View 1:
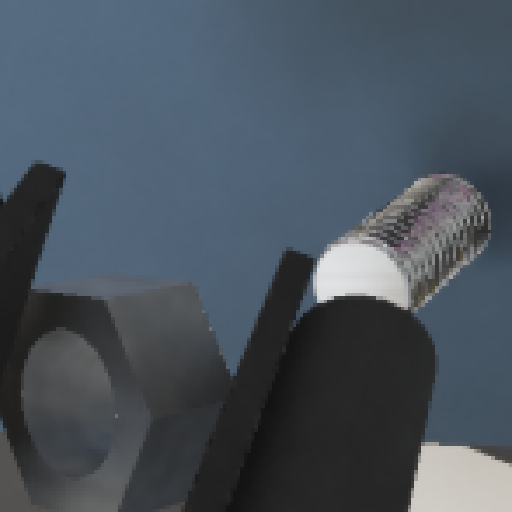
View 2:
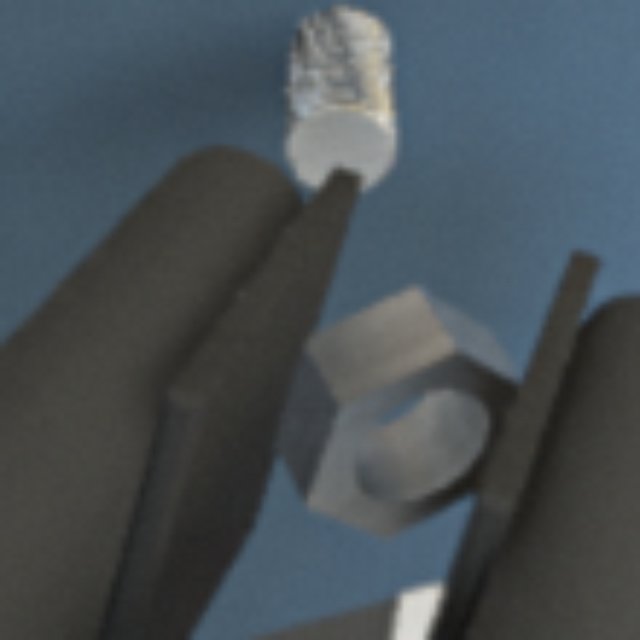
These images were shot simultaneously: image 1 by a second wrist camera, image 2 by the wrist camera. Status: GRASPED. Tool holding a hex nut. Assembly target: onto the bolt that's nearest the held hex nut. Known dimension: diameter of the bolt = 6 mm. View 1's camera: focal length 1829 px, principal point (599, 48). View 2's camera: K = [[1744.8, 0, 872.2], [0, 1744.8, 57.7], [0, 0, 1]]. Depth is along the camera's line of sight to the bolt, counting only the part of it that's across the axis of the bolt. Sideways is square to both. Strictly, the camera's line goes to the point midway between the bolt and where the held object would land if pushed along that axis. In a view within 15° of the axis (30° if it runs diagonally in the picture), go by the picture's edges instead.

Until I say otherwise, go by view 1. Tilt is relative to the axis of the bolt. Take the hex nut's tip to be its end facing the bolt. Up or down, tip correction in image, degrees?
Up 18.8°

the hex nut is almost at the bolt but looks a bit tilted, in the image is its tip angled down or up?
its tip is angled down.

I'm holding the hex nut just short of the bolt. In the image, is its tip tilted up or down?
Down

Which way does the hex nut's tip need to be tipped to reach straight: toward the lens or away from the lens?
Away from the lens, by 9.5°.

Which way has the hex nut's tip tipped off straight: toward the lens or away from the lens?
Toward the lens, by 9.5°.

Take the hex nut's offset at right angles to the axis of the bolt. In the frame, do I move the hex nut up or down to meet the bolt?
down

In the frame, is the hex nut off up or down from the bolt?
up

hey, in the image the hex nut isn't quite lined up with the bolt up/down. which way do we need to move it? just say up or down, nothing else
down
